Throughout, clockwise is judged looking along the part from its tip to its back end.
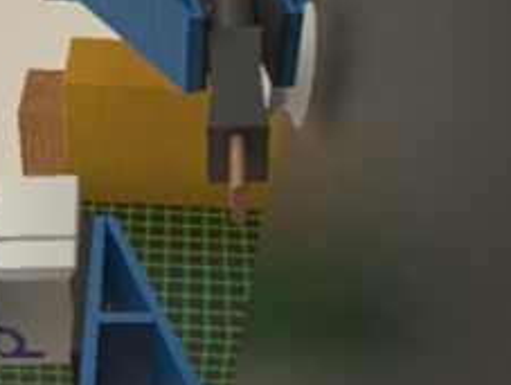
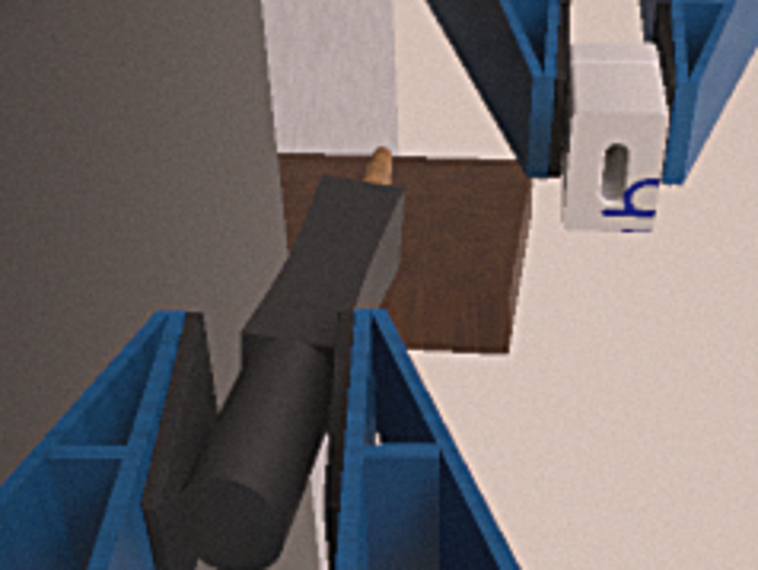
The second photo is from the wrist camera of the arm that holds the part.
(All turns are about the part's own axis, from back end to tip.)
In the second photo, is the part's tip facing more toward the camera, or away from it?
Away
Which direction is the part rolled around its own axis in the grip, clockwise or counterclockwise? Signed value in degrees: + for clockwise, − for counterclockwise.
-5
